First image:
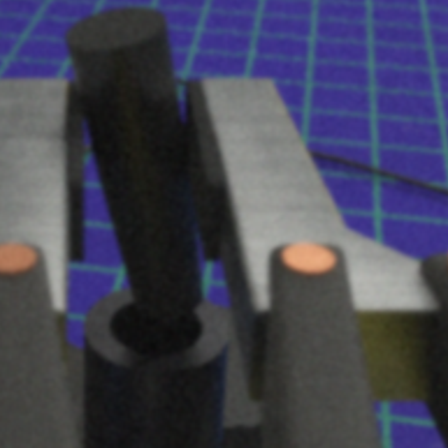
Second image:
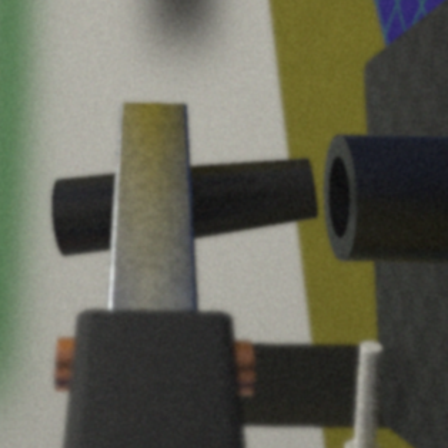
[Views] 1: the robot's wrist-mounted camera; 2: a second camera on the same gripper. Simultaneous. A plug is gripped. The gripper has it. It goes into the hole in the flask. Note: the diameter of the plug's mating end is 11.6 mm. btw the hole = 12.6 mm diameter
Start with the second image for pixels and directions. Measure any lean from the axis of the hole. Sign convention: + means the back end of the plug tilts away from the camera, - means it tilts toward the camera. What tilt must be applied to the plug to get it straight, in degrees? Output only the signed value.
-8

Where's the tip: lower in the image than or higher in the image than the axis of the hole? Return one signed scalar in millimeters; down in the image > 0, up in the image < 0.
-1.3

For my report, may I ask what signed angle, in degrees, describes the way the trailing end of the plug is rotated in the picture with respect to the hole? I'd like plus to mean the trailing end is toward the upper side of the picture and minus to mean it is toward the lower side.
-8°

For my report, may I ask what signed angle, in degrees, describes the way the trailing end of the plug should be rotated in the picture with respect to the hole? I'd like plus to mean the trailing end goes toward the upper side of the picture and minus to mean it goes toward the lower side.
+8°

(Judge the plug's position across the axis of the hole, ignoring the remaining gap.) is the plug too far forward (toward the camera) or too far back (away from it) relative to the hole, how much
too far forward, 1.0 mm
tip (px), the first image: (169, 298)
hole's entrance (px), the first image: (156, 326)
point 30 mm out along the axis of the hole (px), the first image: (162, 126)
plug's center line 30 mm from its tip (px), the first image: (129, 99)
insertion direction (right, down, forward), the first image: [0.00, 0.92, 0.39]
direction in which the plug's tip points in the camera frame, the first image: [0.19, 0.90, 0.39]
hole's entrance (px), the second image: (338, 196)
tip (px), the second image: (312, 187)
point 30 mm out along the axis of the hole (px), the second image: (145, 193)
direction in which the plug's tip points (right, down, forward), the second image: [0.99, -0.14, -0.10]
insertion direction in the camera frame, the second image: [1.00, 0.02, 0.01]
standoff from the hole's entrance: 4.2 mm
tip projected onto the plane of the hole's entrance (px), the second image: (340, 188)
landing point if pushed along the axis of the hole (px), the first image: (168, 324)

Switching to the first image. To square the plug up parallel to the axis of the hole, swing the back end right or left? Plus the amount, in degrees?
right, 11°

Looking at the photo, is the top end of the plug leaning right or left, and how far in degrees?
Left, 11°

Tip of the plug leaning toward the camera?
No
